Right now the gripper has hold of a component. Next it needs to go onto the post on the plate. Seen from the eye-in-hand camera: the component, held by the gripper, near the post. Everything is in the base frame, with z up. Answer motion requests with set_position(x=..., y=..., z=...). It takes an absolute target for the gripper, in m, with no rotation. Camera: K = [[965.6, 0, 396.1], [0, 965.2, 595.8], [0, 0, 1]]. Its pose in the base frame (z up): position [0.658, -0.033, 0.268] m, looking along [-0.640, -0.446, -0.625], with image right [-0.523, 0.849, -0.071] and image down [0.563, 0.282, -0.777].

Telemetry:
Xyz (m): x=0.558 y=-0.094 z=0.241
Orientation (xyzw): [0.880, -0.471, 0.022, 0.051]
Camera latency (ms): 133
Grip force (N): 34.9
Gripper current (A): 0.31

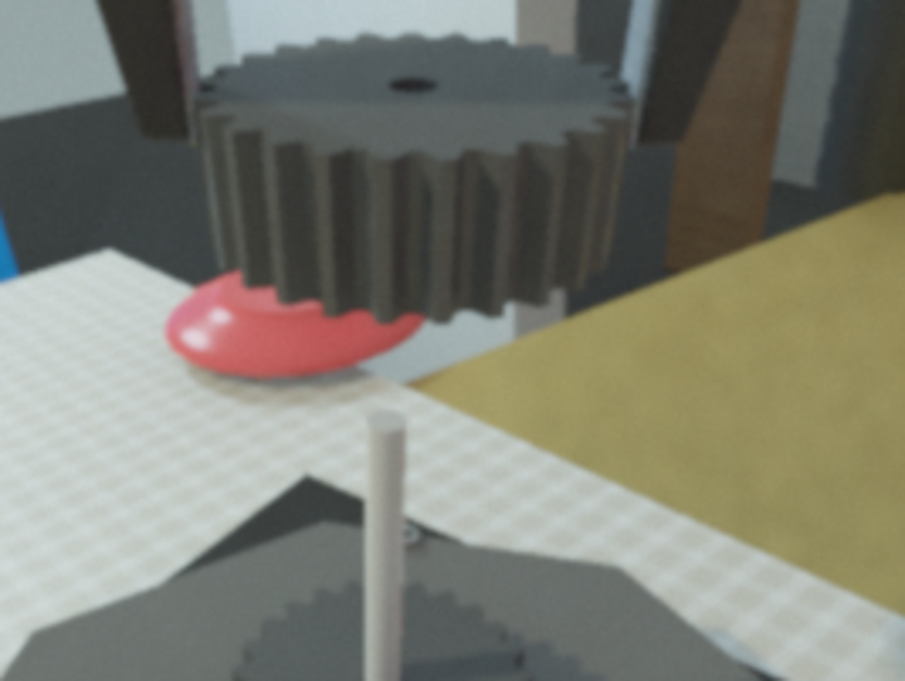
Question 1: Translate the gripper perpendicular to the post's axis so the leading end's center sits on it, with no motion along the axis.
set_position(x=0.570, y=-0.090, z=0.240)
